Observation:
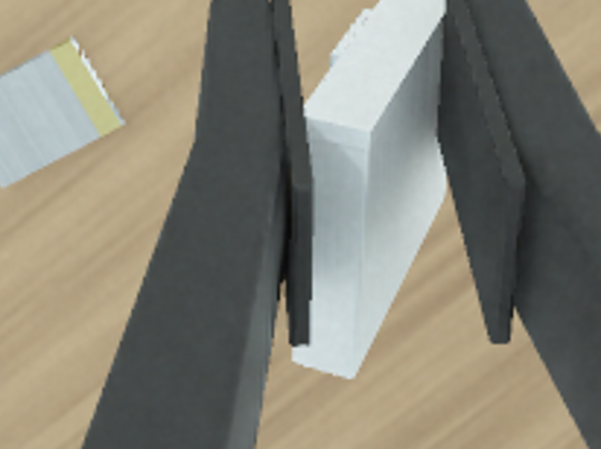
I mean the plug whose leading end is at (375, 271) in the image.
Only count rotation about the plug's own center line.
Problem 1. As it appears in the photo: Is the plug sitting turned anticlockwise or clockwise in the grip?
clockwise
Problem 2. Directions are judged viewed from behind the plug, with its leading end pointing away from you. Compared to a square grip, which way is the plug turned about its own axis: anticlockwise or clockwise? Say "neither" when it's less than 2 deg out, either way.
clockwise
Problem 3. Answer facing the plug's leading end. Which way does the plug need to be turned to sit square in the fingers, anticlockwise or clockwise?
clockwise
